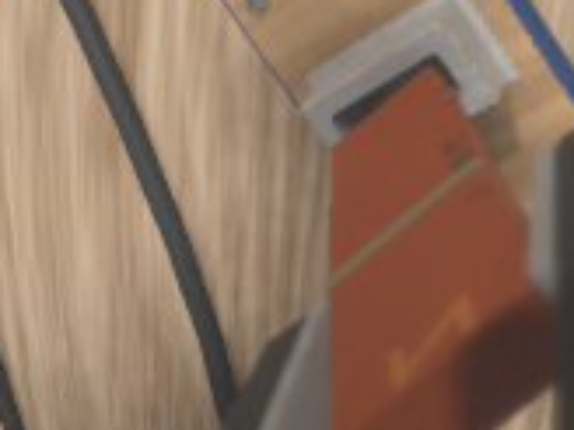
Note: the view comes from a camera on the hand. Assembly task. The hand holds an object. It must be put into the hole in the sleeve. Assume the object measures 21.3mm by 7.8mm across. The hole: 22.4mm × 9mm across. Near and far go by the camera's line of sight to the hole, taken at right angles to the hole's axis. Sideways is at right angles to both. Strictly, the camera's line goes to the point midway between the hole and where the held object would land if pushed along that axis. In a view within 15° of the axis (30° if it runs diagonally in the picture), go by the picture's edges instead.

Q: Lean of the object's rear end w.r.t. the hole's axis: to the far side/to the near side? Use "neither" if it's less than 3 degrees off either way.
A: near side
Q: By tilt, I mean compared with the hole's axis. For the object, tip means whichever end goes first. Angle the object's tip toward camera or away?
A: toward
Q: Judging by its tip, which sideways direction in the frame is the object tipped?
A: Left
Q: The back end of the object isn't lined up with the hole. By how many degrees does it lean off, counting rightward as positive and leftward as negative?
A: +9°
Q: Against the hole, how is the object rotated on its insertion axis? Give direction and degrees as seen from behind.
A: Anticlockwise 5°
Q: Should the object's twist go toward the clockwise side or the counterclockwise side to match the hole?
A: clockwise
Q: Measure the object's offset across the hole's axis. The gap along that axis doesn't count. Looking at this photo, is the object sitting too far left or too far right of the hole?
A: It's sitting too far right.
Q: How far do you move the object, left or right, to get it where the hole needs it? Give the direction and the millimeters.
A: 1.0 mm left
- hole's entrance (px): (395, 106)
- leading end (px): (394, 124)
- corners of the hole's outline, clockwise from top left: (328, 117), (436, 50), (466, 95), (358, 159)
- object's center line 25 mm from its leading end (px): (405, 169)
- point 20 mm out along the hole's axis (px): (372, 155)
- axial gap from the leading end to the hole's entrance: 6.6 mm
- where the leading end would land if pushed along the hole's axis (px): (401, 109)
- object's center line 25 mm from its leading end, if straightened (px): (362, 194)
